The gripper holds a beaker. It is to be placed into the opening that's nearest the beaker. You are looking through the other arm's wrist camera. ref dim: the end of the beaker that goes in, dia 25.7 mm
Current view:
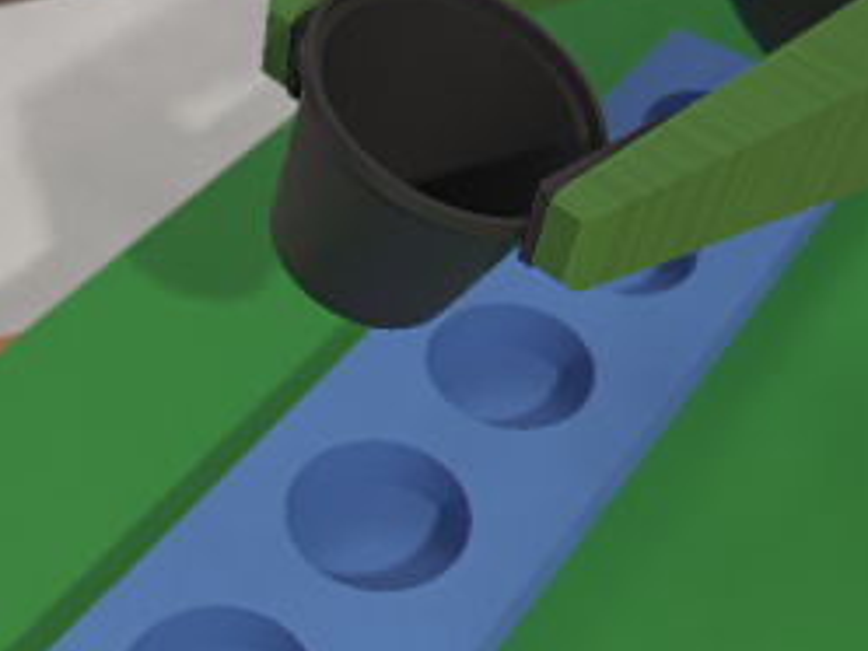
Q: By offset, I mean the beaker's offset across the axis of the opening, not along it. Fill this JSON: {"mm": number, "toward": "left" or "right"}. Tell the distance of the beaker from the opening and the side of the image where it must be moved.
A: {"mm": 6.2, "toward": "right"}
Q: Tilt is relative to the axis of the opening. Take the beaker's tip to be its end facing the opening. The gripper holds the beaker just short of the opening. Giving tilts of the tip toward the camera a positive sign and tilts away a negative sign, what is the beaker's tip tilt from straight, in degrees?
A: -5.6°
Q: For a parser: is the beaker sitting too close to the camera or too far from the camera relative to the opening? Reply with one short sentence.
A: It is too far from the camera.
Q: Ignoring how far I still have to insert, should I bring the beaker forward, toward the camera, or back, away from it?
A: I should bring it forward.
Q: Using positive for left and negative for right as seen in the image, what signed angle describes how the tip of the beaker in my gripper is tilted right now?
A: 18.2°
